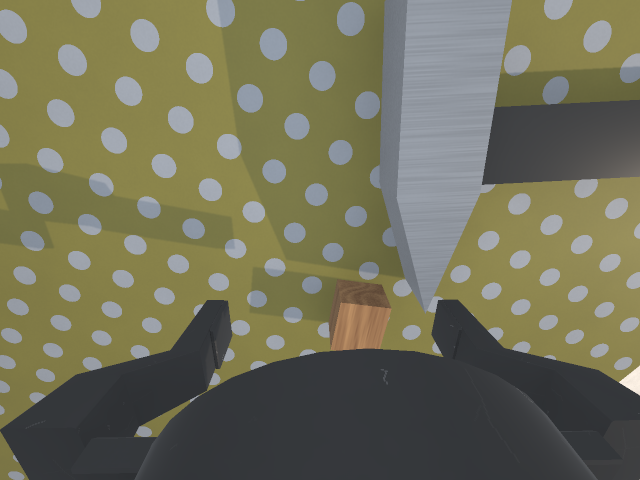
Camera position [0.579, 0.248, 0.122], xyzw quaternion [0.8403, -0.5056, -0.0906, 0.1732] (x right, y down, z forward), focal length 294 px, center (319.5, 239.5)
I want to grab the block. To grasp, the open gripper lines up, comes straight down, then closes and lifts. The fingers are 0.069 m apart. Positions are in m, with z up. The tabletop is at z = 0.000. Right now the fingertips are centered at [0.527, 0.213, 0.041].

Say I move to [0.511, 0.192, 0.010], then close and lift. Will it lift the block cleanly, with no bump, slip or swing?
Yes.

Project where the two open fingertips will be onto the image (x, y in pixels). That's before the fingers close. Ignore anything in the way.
[278, 319] and [425, 319]

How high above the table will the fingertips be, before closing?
0.010 m
